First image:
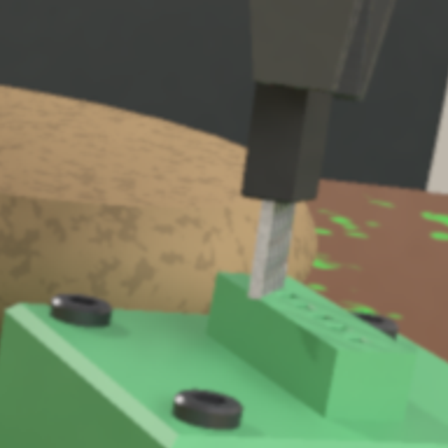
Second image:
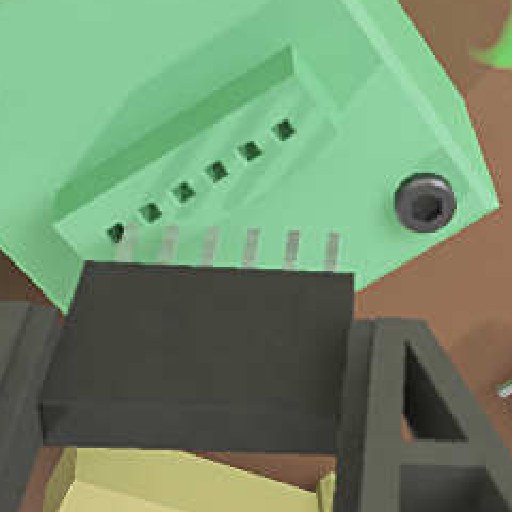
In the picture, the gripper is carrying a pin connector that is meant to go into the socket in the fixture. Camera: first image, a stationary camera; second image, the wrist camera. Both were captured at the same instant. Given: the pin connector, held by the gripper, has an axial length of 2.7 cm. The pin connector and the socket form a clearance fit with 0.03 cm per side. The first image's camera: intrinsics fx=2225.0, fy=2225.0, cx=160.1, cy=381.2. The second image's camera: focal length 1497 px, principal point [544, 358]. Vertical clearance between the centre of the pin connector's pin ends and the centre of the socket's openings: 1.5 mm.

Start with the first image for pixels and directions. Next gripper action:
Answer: Tilt the pin connector's rear end 2.3 degrees right and 8.2 degrees towards the camera, pivoting on its leading end. Twist it 33.9 degrees counterclockwise, as seen from its rear end. Shift the pin connector 4.3 mm right and 2.4 mm away from the camera. Then guide it straight in.
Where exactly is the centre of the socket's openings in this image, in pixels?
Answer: [312, 310]
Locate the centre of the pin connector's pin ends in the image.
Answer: [266, 292]
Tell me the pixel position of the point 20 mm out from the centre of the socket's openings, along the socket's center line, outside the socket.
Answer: [353, 94]
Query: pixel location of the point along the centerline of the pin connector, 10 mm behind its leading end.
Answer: [282, 181]
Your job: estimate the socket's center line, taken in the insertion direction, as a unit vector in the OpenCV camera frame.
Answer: [-0.16, 0.95, 0.26]
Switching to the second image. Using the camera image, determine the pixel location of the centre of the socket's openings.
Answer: [199, 183]
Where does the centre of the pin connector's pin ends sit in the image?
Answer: [234, 232]
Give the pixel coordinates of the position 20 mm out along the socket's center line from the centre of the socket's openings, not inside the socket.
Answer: [201, 307]
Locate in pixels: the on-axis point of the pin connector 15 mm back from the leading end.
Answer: [212, 333]
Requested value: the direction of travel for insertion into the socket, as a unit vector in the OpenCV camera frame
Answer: [-0.19, -0.57, 0.80]
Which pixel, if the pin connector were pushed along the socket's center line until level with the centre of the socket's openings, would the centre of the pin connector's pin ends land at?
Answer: [233, 224]
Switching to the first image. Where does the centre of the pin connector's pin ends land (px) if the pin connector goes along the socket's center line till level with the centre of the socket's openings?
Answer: [264, 307]
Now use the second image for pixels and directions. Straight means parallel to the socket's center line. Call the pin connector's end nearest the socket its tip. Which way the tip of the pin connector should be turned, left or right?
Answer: It should be turned to the left.
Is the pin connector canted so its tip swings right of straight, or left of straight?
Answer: Right
